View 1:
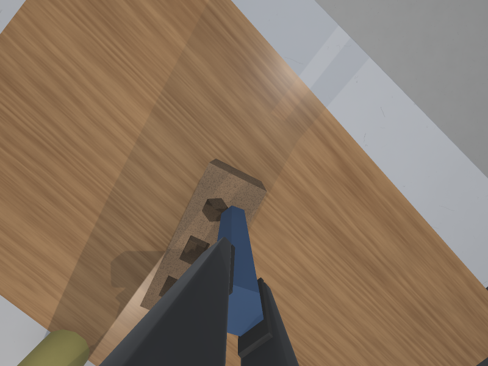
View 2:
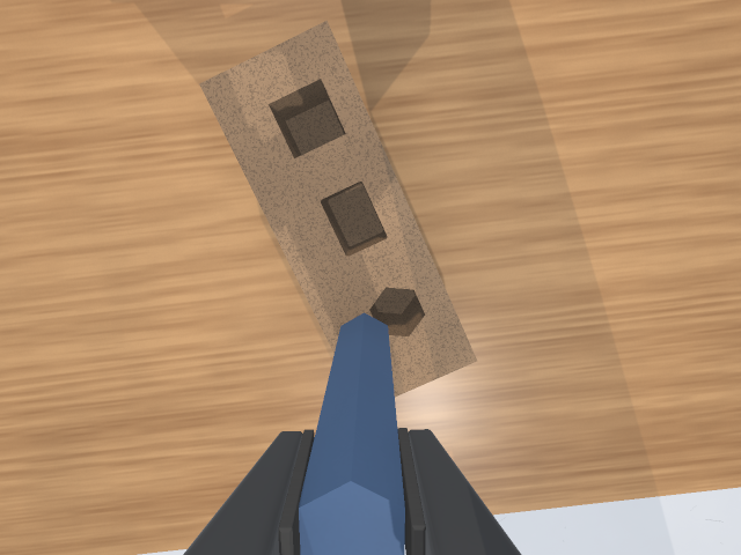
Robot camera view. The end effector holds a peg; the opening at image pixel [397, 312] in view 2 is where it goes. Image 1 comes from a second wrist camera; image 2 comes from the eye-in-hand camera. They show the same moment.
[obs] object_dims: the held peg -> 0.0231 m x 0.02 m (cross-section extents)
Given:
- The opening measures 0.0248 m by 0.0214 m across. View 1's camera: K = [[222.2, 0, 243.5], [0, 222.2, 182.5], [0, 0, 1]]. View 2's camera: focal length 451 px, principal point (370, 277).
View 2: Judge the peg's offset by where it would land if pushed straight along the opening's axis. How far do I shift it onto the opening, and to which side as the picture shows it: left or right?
15.6 mm to the right
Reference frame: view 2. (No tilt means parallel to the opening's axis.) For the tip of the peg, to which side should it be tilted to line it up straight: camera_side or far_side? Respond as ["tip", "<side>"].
["tip", "far_side"]
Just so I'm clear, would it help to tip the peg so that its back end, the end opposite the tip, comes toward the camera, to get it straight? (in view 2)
Yes
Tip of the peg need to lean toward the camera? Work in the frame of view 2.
No
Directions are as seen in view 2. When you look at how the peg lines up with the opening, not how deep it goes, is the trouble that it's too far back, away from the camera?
Yes
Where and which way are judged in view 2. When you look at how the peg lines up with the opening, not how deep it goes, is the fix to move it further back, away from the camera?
No
